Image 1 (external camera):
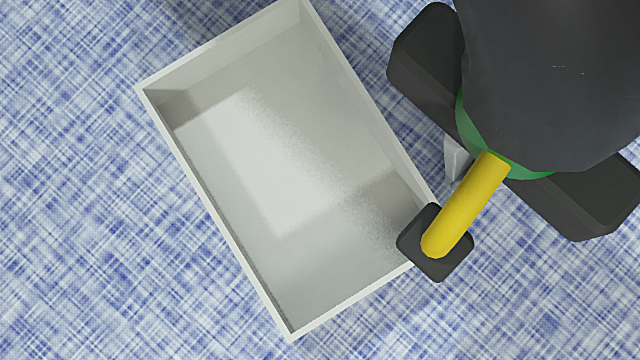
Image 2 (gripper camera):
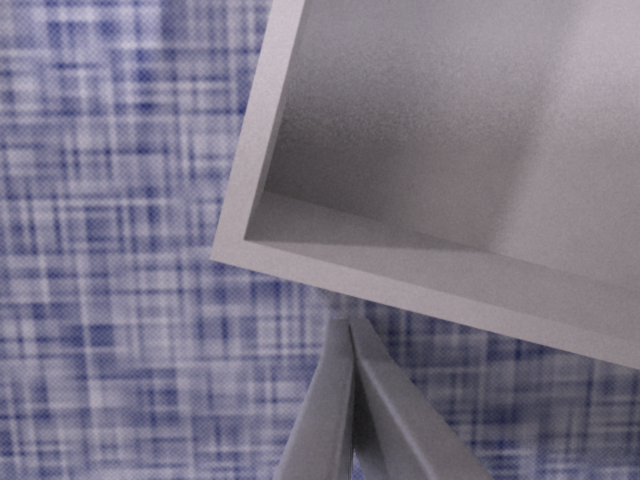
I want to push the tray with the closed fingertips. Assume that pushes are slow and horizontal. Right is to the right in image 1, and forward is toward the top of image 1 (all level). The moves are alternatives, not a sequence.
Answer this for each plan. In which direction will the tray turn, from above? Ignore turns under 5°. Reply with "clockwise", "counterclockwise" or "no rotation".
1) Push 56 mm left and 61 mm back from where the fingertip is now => clockwise
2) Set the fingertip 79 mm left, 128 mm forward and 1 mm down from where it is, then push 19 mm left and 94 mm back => counterclockwise
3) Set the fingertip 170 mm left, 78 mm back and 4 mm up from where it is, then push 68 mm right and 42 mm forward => counterclockwise
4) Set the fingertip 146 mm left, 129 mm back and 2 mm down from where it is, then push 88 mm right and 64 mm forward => counterclockwise
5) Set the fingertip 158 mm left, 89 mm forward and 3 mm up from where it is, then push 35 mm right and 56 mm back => no rotation
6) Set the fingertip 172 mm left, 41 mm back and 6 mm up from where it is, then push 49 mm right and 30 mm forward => no rotation
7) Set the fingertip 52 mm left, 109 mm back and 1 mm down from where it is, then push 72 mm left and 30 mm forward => clockwise
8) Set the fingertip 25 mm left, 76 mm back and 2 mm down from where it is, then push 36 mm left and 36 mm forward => no rotation
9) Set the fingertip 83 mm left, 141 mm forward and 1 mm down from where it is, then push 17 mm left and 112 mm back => counterclockwise
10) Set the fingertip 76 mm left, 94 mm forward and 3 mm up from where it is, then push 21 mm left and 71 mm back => counterclockwise
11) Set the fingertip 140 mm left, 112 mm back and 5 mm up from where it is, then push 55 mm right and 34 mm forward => counterclockwise
